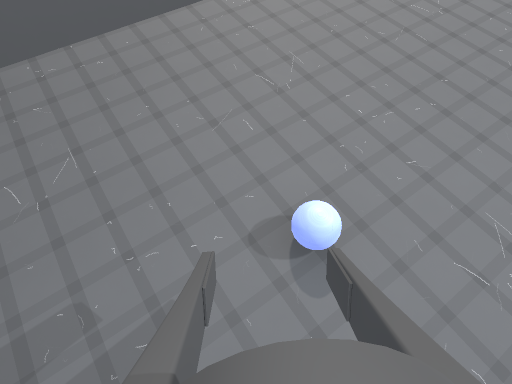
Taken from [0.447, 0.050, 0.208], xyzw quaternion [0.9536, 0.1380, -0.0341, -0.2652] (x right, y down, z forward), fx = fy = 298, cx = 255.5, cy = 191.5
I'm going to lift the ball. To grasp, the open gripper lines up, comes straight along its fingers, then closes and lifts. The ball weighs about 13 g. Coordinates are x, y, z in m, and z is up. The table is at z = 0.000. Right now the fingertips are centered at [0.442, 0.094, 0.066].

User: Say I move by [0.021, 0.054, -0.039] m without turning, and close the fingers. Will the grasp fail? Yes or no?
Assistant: No
